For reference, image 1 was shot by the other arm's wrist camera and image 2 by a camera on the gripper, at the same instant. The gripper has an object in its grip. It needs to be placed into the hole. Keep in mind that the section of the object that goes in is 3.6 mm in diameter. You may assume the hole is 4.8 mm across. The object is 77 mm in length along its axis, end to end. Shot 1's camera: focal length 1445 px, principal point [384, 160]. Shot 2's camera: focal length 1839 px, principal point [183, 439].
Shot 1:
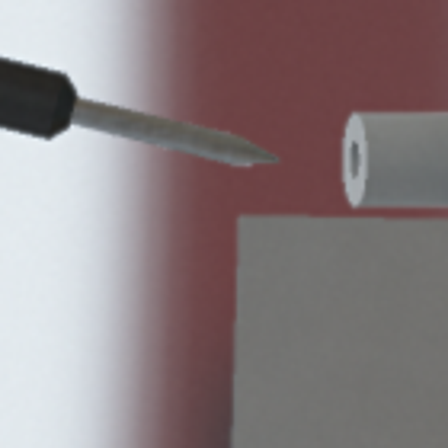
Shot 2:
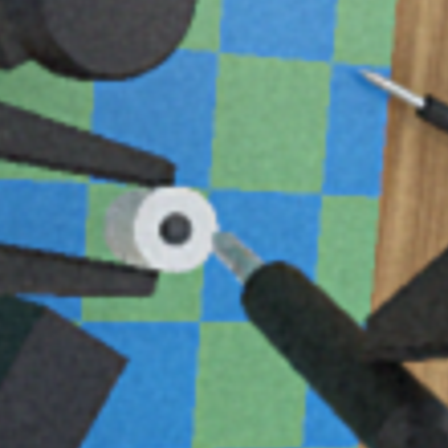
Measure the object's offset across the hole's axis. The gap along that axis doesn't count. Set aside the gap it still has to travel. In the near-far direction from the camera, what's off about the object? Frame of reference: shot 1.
It's too far from the camera.
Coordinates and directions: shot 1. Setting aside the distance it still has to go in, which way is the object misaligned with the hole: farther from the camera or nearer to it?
Farther
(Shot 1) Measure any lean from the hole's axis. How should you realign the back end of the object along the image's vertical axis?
Tilt it down
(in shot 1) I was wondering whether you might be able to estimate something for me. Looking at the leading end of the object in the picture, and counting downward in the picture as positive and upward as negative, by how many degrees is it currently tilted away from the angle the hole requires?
+14°
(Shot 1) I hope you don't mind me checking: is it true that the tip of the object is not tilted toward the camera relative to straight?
No
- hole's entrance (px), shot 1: [354, 159]
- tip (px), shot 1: [279, 160]
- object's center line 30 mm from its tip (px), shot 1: [40, 102]
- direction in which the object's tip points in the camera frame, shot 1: [0.96, 0.24, 0.15]
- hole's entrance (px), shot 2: [175, 229]
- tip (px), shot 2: [213, 233]
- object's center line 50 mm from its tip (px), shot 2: [336, 356]
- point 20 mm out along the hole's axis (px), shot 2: [205, 230]
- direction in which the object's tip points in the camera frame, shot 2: [-0.25, -0.37, 0.90]
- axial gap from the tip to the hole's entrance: 8.8 mm
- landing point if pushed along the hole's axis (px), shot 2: [200, 232]
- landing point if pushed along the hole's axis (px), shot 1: [347, 160]
